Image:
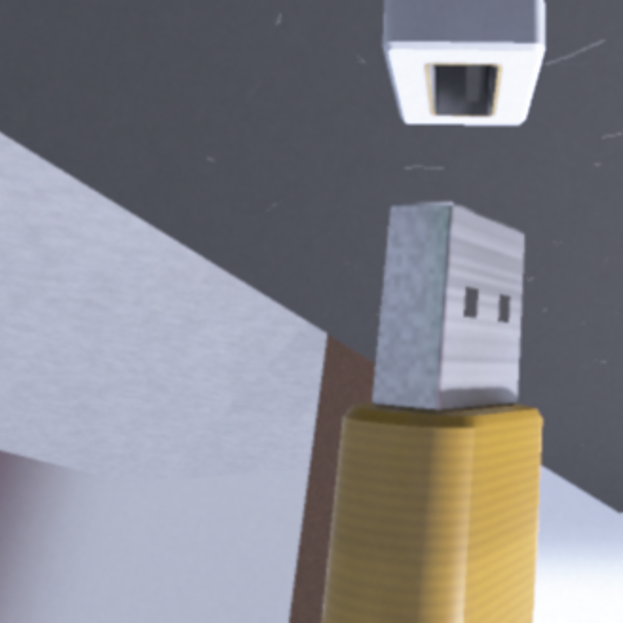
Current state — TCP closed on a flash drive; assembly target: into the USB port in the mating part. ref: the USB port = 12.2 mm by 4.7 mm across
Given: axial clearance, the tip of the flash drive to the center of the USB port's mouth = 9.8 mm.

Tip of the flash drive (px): (463, 218)
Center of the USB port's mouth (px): (463, 92)
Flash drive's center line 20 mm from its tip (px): (440, 547)
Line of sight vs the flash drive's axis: 81.0°

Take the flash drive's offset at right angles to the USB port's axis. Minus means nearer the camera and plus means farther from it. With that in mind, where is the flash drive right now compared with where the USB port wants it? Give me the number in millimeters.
-2.6 mm

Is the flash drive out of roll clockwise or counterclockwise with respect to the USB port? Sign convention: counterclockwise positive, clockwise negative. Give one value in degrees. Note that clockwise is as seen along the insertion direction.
+25.8

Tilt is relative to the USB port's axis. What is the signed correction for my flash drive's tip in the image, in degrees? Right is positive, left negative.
-3.2°

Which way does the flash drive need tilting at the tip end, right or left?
Left
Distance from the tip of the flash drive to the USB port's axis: 2.6 mm
